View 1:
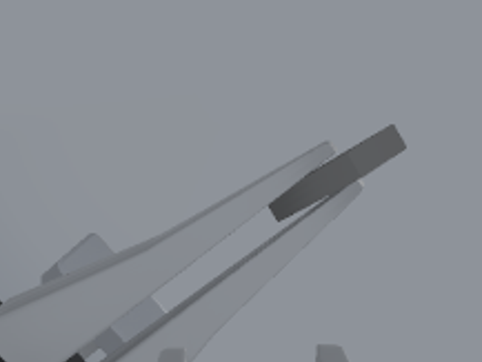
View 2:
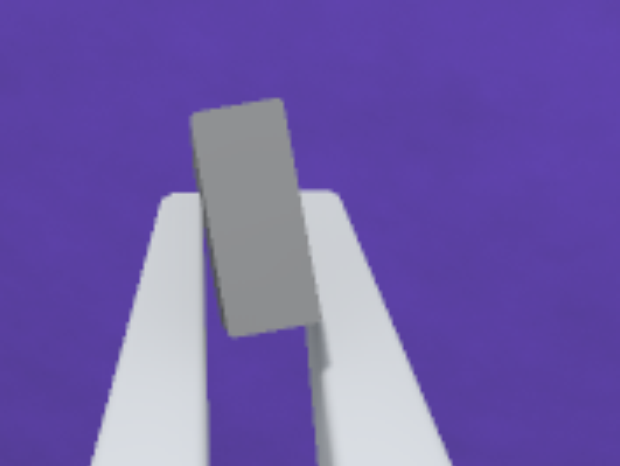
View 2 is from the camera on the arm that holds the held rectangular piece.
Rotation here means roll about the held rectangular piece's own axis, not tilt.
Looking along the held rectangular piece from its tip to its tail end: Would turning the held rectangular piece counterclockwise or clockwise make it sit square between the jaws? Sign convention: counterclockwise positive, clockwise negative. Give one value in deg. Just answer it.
9
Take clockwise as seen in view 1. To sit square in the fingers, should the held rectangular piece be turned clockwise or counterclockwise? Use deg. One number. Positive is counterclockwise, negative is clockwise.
9
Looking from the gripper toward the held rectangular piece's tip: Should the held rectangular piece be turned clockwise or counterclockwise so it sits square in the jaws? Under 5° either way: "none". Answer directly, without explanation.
Clockwise
